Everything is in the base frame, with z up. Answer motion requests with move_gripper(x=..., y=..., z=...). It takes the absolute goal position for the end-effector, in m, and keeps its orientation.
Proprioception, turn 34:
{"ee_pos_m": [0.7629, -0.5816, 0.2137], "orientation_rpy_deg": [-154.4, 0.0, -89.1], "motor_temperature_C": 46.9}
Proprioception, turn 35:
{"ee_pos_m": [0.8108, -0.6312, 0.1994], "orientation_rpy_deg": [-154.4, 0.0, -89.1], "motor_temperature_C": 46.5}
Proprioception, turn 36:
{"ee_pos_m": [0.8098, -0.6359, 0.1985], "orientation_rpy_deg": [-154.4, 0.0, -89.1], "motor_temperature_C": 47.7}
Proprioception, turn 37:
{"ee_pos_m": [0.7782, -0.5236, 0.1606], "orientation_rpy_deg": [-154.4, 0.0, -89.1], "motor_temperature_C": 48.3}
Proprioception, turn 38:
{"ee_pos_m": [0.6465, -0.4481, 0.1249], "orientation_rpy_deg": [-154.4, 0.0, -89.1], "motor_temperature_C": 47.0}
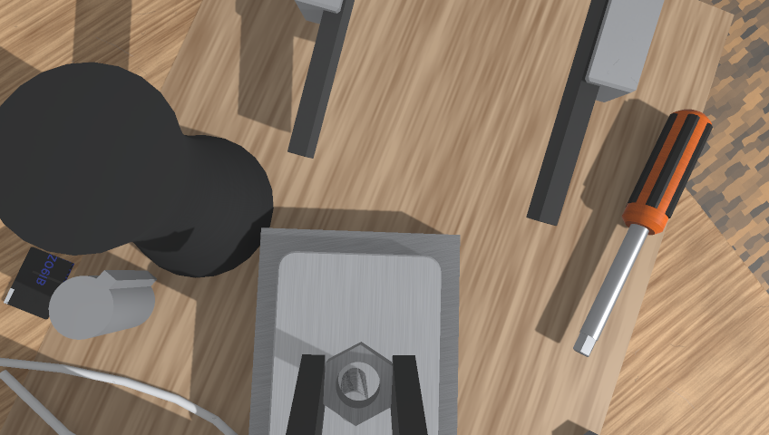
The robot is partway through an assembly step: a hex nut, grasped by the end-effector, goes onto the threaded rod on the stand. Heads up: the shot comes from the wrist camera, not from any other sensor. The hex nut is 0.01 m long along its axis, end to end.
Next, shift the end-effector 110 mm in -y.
move_gripper(x=0.6465, y=-0.5581, z=0.1249)

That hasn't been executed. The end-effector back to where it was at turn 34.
move_gripper(x=0.7629, y=-0.5816, z=0.2137)
